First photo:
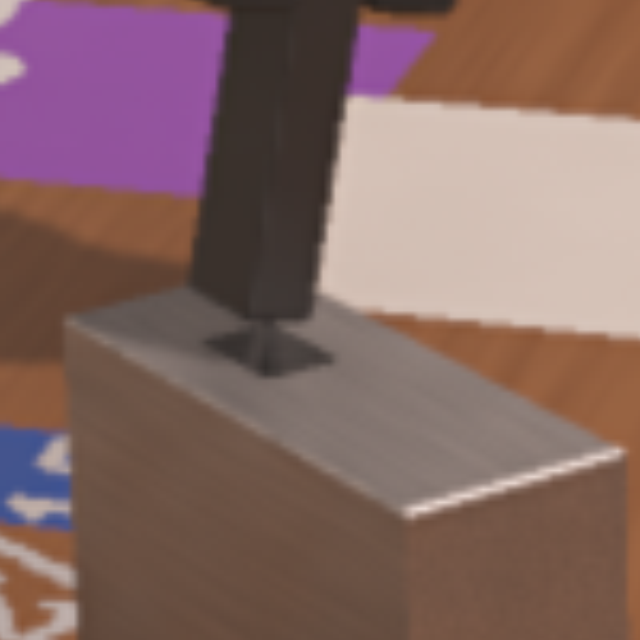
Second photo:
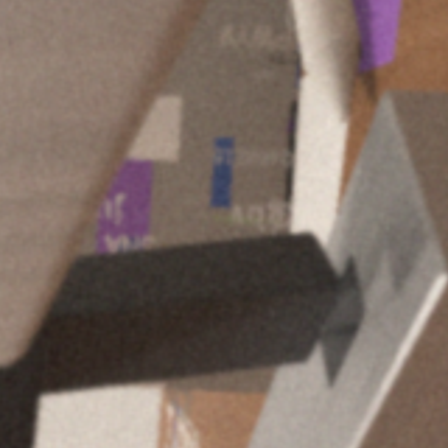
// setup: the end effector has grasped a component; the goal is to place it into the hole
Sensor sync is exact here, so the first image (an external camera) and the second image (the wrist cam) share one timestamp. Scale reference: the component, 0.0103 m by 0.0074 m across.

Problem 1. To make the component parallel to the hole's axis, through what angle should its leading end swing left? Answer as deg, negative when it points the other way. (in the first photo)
-10

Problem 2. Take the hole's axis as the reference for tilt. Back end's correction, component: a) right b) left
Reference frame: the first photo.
b

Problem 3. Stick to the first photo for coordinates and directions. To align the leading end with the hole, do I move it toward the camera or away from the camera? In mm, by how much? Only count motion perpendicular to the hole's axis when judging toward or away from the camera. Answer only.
Toward, 2.5 mm

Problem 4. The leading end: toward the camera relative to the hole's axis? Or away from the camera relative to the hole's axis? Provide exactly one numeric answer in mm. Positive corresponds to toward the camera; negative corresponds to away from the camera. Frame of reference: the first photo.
-2.5

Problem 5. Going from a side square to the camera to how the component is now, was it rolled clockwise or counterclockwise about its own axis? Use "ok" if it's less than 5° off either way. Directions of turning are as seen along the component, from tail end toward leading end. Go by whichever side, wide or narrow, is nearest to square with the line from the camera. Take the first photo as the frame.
Counterclockwise

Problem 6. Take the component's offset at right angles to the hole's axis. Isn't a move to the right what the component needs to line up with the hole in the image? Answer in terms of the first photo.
Yes

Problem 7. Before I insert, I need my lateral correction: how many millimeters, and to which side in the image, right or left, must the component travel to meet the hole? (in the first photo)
1.7 mm, right

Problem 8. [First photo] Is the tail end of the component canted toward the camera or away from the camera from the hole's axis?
Away

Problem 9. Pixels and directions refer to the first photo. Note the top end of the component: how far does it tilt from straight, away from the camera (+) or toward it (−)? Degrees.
8°
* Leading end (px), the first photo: [248, 307]
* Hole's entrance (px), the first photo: [269, 350]
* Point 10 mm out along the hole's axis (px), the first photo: [266, 245]
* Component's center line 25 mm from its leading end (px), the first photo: [291, 33]
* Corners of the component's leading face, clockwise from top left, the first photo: [193, 292], [248, 292], [304, 321], [248, 321]
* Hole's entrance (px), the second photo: [340, 322]
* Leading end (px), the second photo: [315, 297]
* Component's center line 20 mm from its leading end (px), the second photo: [100, 322]
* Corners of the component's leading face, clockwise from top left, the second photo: [318, 237], [344, 285], [312, 354], [289, 307]
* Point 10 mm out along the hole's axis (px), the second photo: [232, 318]
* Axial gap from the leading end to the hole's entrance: 3.1 mm
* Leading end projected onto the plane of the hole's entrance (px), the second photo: [350, 299]
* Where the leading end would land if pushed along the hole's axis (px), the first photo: [249, 340]

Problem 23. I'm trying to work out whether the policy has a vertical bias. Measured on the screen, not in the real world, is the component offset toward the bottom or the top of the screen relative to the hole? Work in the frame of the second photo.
Top

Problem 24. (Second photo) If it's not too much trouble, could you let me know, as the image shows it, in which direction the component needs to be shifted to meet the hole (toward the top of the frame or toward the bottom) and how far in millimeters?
Toward the bottom of the frame, 2.2 mm
